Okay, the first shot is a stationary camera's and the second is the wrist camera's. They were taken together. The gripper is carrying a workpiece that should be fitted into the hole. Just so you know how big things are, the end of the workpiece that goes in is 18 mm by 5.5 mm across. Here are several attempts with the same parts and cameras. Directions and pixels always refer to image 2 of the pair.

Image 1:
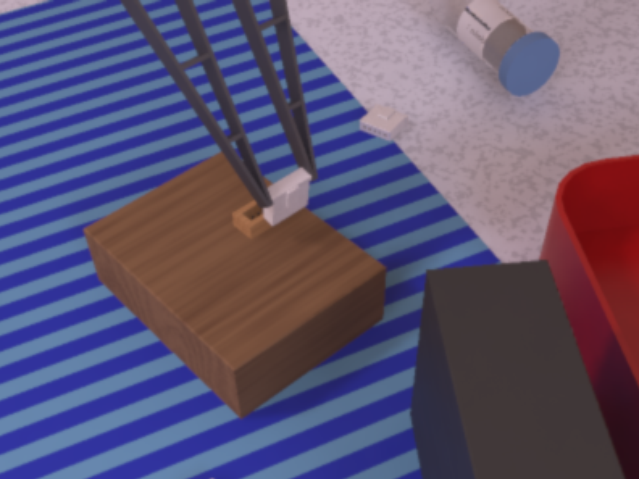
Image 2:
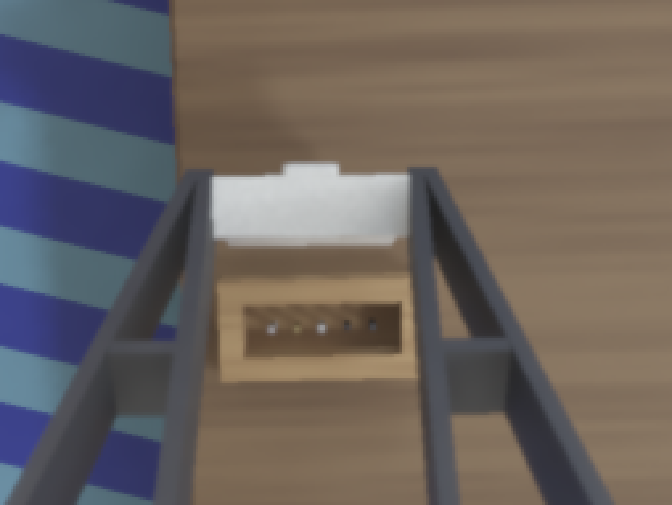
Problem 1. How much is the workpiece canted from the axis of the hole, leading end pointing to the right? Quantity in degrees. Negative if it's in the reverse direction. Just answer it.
-1
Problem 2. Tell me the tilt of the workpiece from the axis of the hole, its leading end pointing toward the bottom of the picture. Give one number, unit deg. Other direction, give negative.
8
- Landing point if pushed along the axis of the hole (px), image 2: [310, 218]

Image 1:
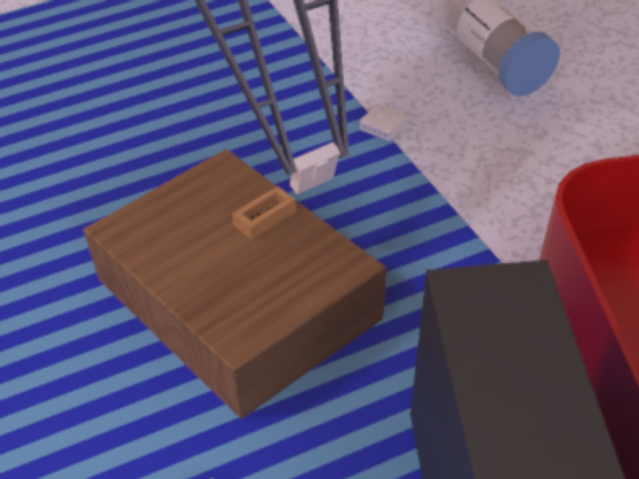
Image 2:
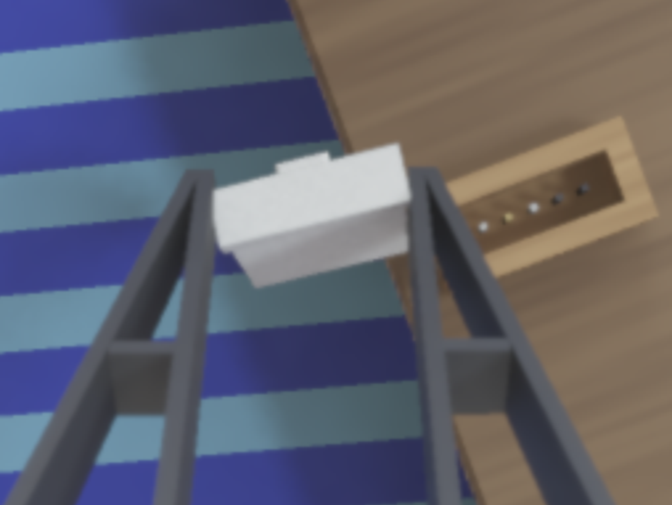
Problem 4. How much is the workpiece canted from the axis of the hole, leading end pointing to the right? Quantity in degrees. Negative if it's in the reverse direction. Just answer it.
5
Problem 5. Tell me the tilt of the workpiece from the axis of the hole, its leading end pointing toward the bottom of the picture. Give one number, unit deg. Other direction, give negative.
14
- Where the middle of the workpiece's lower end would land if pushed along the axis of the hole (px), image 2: [330, 248]

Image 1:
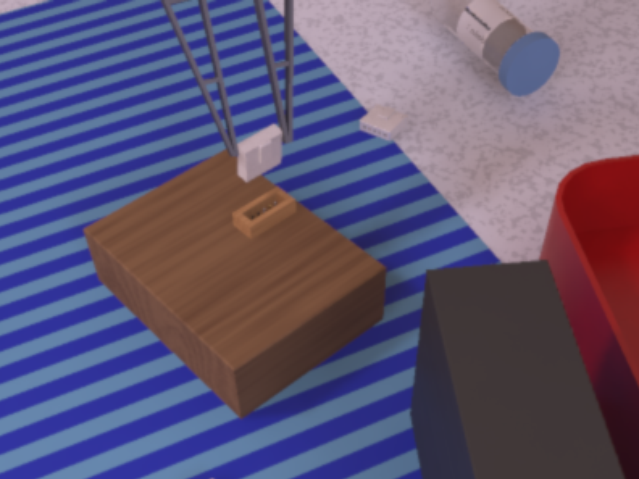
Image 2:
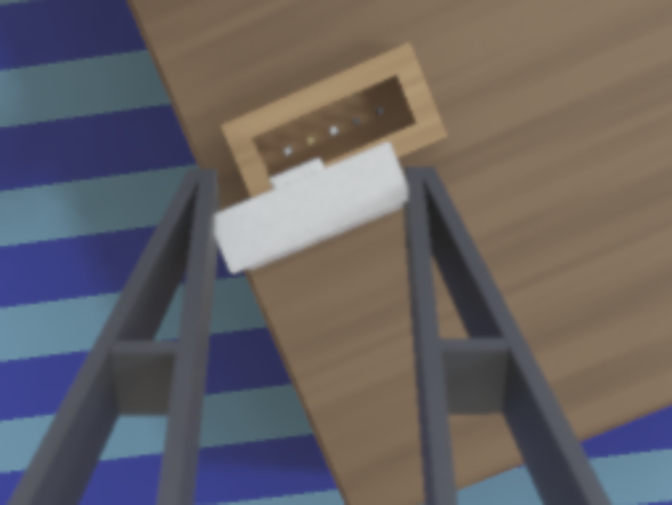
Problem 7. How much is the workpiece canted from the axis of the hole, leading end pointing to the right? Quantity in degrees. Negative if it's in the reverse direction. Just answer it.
3
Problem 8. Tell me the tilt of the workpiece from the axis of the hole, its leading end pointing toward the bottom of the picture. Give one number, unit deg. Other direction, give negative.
6
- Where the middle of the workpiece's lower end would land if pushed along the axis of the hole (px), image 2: [318, 210]

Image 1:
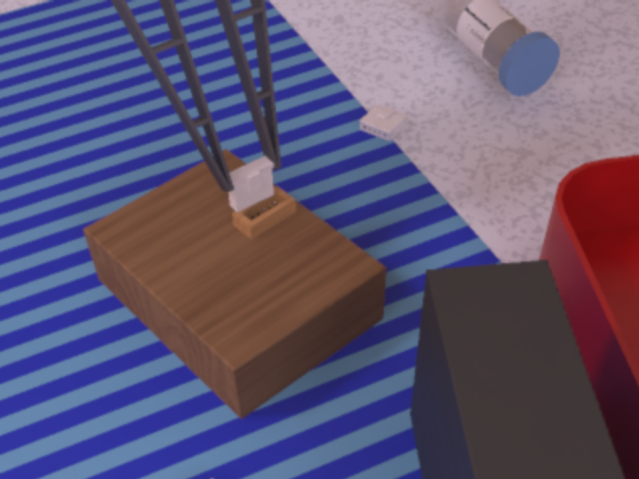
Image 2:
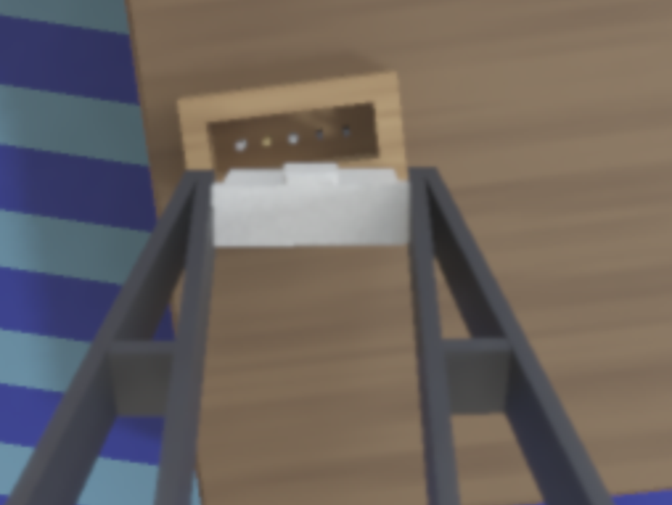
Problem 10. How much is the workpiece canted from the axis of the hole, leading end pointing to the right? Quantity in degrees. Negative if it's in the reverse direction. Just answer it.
0
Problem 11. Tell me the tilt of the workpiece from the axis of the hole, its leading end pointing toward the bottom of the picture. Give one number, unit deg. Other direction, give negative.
0
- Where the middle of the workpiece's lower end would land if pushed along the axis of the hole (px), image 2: [311, 194]
